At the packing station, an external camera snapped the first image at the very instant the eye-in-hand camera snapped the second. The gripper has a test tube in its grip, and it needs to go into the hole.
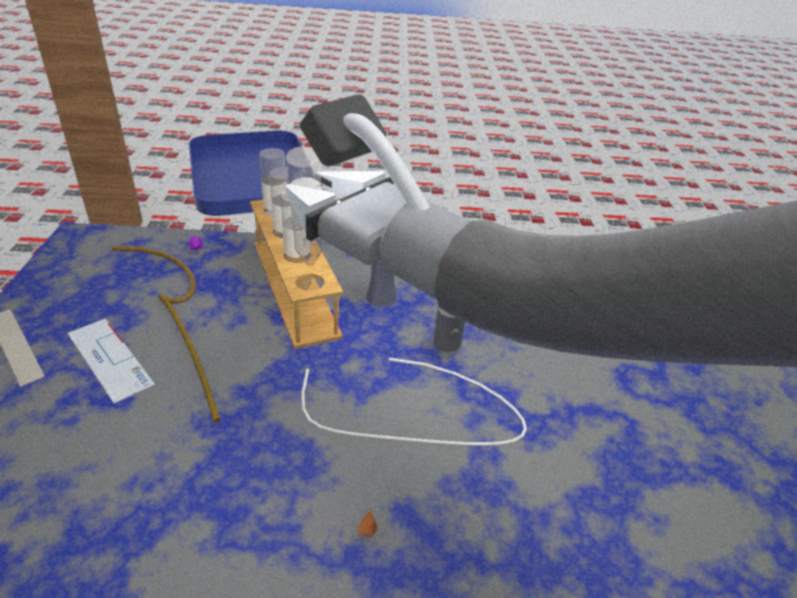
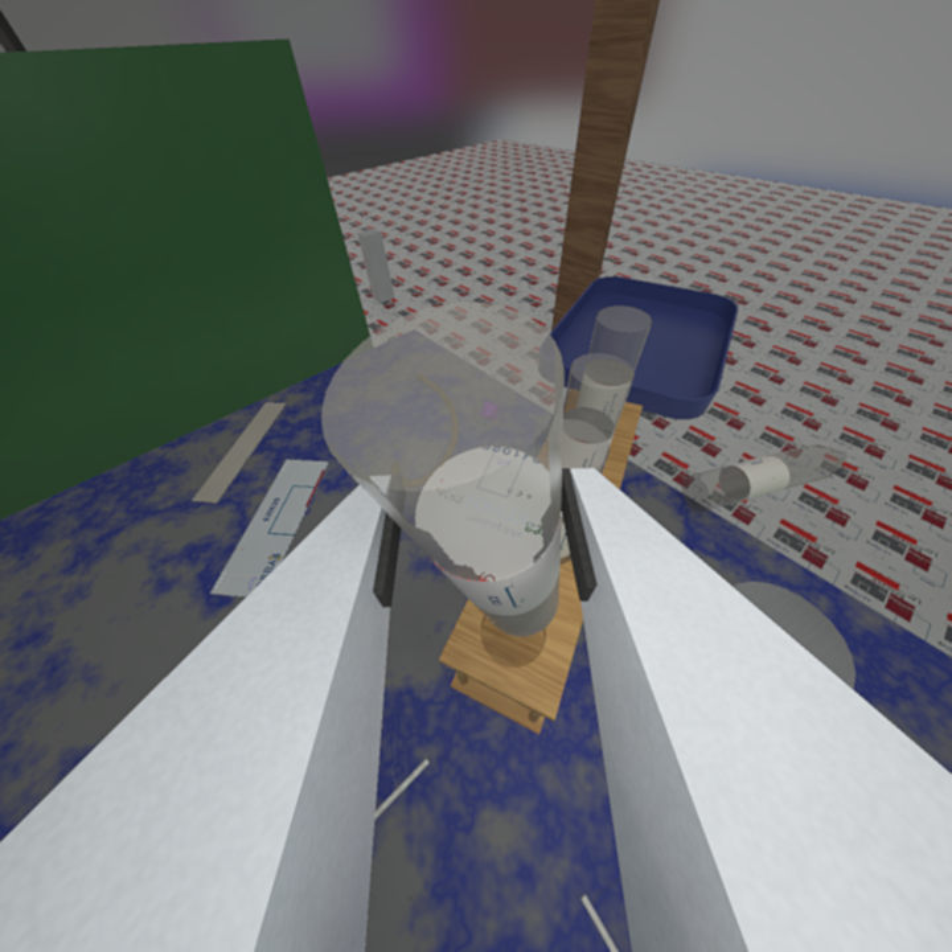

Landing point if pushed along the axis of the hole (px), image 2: (522, 622)
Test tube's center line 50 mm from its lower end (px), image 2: (512, 576)
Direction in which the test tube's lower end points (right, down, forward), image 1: [-0.06, 0.64, 0.76]
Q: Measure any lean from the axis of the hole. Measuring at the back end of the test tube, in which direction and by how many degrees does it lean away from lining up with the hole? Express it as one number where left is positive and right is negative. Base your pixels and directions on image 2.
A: +7°
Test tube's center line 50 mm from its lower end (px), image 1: (307, 228)
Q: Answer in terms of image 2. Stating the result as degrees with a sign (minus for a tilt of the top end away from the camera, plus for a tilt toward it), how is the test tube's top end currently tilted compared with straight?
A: +11°
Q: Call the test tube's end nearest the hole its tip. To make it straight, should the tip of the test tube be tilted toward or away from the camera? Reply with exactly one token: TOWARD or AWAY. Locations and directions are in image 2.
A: TOWARD
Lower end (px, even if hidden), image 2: (525, 608)
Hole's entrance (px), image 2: (512, 631)
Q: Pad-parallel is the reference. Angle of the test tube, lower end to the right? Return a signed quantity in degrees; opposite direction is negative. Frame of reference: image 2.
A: 9
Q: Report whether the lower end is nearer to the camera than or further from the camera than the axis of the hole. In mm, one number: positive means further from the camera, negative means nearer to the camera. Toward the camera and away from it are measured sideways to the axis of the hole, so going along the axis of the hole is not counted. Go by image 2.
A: 5
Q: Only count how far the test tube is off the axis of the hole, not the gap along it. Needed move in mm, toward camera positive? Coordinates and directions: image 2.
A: 5 mm
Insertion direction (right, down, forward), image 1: [-0.06, 0.79, 0.61]
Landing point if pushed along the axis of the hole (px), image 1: (310, 278)
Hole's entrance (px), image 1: (310, 282)
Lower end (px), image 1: (310, 264)
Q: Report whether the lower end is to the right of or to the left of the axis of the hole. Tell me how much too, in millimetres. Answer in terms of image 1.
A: Right, 1 mm
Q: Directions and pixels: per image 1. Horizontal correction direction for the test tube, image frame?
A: left
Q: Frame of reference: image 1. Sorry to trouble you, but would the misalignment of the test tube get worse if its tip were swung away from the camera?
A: Yes
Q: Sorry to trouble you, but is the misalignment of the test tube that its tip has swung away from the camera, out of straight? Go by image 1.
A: Yes
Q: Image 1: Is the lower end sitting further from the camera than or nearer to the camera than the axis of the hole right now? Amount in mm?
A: Further, 6 mm
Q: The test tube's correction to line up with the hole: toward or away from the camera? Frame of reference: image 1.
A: Toward
